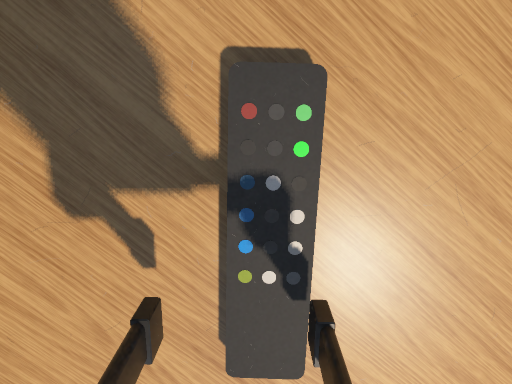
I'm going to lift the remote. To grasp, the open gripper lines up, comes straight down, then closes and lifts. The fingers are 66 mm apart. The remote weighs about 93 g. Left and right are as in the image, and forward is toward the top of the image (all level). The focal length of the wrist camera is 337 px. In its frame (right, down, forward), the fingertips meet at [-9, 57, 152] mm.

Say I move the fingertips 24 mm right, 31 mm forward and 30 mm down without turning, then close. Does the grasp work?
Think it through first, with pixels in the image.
Open fingertips: [221, 230] and [349, 232]
Their height above the table: 6 mm
Way in: clear.
The fingers overlap it by 11 mm from their tips.
Width at the pads: 42 mm
Once gripped, the pads press on it head-on.
Weight: about 93 g
Center of mass: [270, 233], 1 mm horizontally from the middle of where it's gripped
The pads can hold that.
Answer: Yes.
